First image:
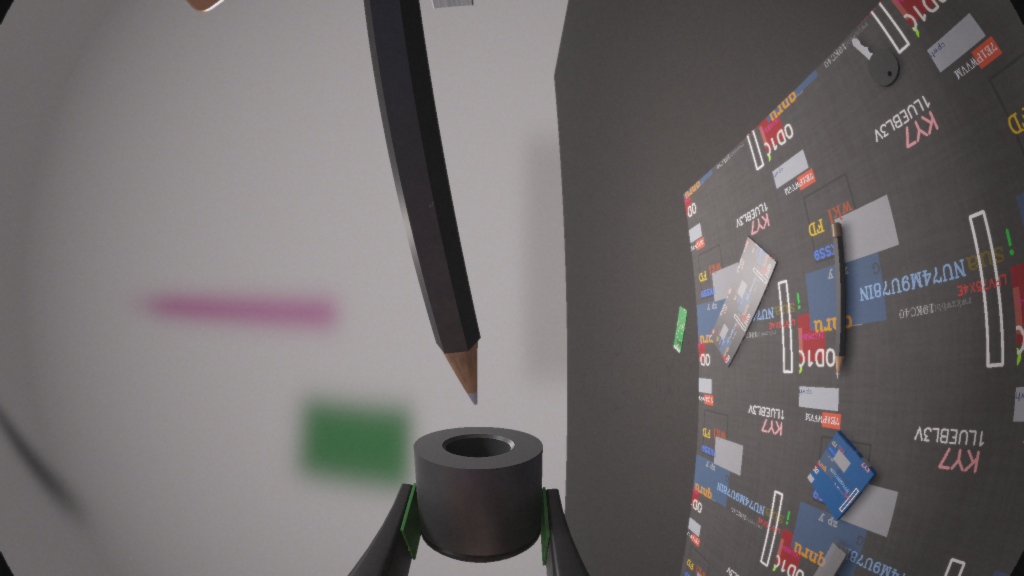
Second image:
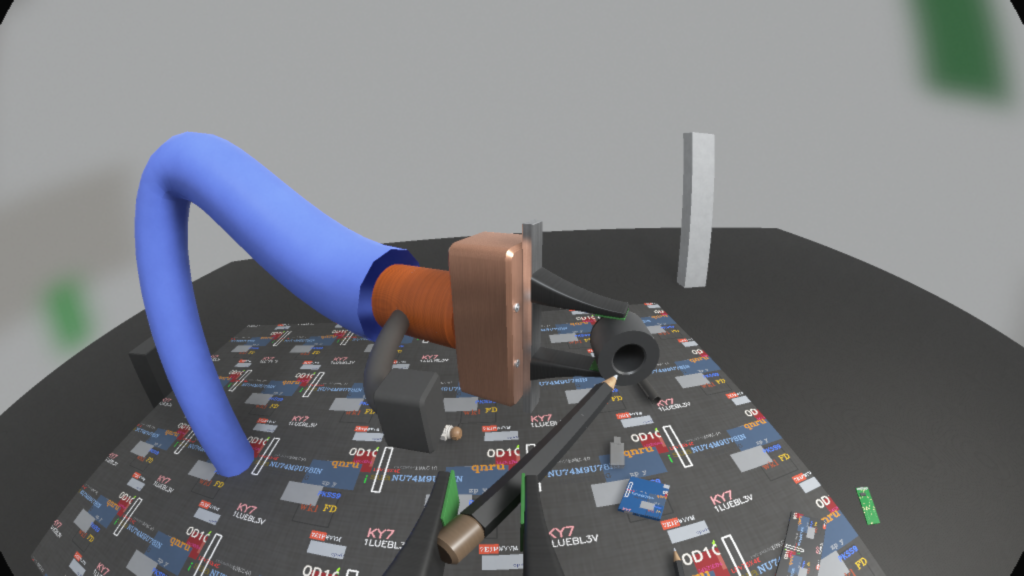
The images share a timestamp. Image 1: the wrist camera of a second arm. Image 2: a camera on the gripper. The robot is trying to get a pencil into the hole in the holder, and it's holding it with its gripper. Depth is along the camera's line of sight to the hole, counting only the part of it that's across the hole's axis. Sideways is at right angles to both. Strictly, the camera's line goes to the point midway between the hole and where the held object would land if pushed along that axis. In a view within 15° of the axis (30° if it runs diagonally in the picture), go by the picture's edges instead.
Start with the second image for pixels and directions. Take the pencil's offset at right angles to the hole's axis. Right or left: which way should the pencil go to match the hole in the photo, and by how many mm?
Right, 8.6 mm
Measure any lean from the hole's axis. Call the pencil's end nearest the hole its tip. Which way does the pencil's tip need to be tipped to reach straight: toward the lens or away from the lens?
Toward the lens, by 23°.
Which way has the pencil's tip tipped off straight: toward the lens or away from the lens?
Away from the lens, by 23°.
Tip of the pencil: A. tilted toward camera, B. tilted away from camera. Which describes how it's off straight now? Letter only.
B
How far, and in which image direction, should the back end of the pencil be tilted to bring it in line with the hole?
24° to the right
